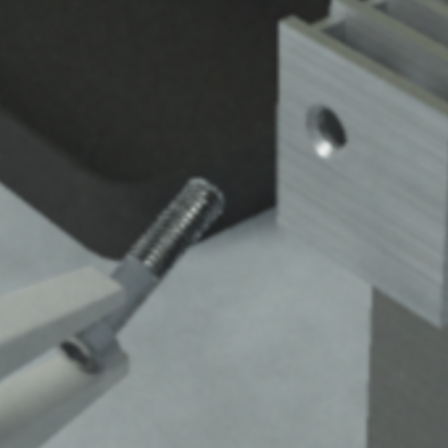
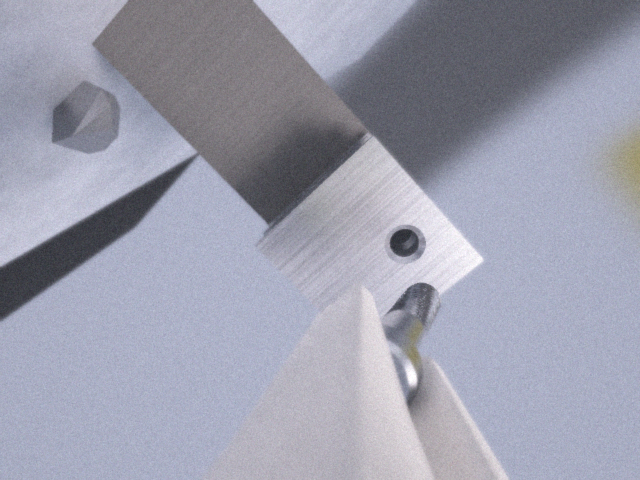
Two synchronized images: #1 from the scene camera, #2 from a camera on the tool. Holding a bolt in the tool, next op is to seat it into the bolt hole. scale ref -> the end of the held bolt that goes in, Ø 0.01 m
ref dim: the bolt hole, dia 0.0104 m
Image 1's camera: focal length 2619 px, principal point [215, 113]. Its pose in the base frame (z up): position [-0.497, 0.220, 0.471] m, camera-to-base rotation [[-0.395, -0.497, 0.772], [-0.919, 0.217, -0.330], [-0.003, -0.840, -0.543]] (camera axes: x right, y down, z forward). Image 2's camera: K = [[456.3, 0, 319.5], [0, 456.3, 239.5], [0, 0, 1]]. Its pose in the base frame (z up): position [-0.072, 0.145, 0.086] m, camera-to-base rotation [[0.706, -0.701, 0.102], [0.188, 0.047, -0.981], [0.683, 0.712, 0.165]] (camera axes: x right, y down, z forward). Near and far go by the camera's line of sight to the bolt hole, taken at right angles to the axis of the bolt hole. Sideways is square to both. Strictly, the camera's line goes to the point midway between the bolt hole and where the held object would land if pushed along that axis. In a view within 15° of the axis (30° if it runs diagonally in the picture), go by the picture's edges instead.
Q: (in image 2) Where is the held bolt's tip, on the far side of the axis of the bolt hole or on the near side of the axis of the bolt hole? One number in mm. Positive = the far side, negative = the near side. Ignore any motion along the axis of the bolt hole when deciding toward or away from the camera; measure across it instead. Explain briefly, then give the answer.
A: Image 2: tip at [422, 299], bolt hole at [405, 244]
Image 1: tip at [207, 193], bolt hole at [326, 132]
Let g be the gap along the axis, d the offset away from image 2's camera, and s the offset to the right in image 2
s ≈ -2.5 mm
In image 2 it looks 15.2 mm out along the axis: 0.3 g + 0.95 d + 0.02 s = 15.2
In image 1 it looks 30.0 mm out along the axis: 0.81 g - 0.5 d + 0.3 s = 30.0
Solving: g = 40.1 mm, d = 3.4 mm
So: 3.4

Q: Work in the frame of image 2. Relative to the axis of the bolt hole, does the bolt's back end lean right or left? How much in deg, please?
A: Left, 15°

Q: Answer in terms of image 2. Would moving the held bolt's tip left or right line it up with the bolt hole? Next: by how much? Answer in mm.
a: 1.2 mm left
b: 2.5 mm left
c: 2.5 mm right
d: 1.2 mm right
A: c

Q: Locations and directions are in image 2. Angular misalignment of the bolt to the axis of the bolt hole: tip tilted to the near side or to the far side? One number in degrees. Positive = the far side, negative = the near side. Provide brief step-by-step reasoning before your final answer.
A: Tip at [422, 299]
30 mm back along its center line: [396, 338]
If it were straight, that would be at [448, 356]
The difference has a component of 31.9 px to the near side
At about 4.42 px/mm, that's 31.9 / 4.42 = 7.2 mm
Its back end leans asin(7.2 / 30) = 14° that way, so its tip points to the far side
So: 14
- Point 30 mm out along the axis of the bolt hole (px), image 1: [230, 180]
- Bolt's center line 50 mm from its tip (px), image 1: [74, 352]
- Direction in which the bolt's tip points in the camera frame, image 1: [0.58, -0.67, 0.47]
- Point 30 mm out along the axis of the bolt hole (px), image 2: [419, 273]
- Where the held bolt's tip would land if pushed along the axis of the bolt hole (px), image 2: [402, 255]
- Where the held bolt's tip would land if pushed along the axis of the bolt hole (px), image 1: [336, 129]
